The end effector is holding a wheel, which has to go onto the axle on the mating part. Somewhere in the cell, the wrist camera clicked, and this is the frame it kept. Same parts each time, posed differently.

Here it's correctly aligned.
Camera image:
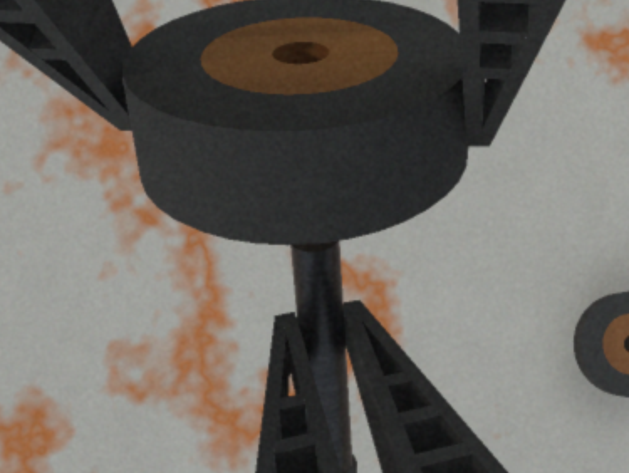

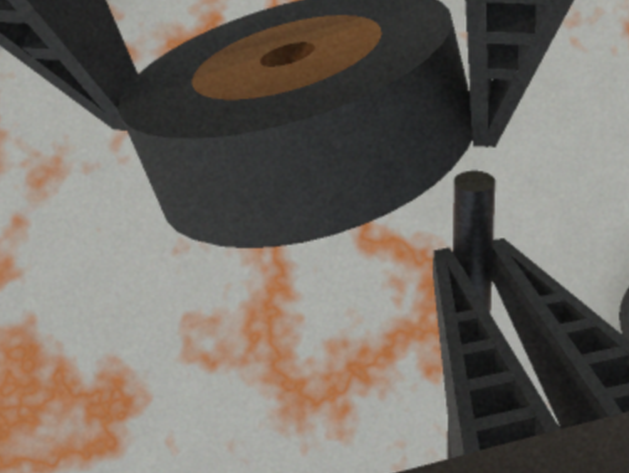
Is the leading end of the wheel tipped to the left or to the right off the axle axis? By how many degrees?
right, 13.1°
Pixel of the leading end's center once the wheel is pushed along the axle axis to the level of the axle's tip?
(328, 258)

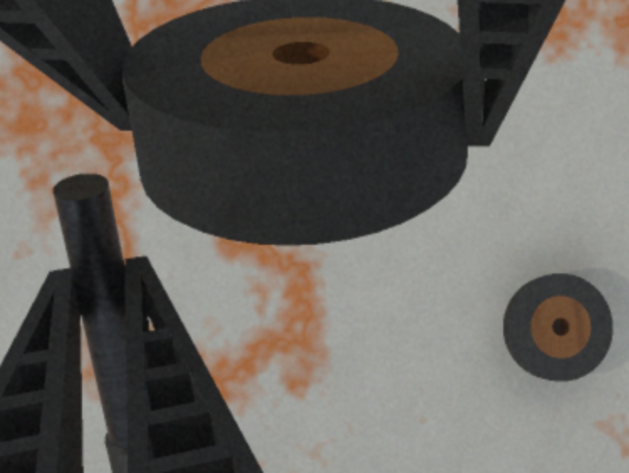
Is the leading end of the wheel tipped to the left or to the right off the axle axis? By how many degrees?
0.0°
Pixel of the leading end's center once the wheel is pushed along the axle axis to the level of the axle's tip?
(310, 177)
